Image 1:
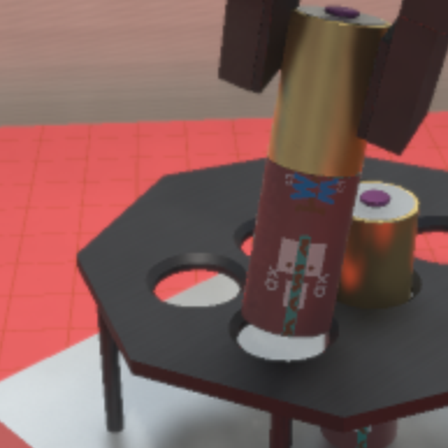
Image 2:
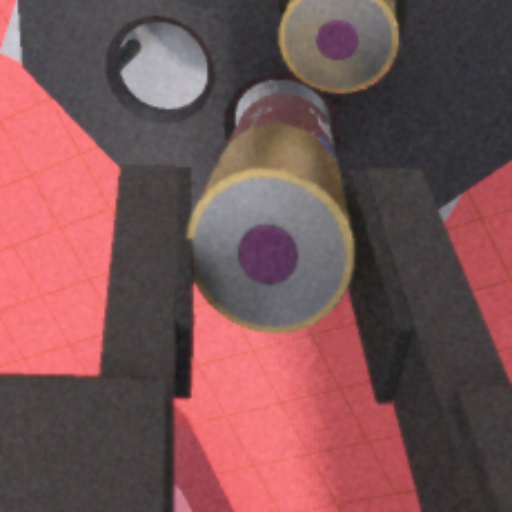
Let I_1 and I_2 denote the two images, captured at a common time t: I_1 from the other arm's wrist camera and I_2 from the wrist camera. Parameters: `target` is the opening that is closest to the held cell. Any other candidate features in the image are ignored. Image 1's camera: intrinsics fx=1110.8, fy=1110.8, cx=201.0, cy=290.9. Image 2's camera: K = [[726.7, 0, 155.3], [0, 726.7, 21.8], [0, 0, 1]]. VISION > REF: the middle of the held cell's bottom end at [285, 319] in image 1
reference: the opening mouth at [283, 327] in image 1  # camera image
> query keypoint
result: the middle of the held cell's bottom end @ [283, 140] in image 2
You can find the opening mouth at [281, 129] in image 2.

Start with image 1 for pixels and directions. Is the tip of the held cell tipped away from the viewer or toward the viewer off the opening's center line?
Toward
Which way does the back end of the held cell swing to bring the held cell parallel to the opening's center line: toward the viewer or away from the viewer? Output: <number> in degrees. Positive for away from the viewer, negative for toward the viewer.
-10.5
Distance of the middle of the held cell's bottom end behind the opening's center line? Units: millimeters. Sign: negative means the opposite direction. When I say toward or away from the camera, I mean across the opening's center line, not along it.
-1.4
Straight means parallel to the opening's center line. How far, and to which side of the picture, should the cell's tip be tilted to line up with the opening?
8.2° to the right
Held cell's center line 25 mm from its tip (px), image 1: [304, 218]
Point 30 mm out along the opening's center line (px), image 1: [286, 215]
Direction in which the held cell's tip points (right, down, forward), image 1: [-0.14, 0.92, 0.38]
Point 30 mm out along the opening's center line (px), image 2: [263, 192]
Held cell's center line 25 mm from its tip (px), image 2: [279, 167]
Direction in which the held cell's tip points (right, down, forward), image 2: [0.20, -0.04, 0.98]
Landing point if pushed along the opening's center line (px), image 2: [285, 134]
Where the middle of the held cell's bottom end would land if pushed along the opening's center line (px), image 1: [285, 331]
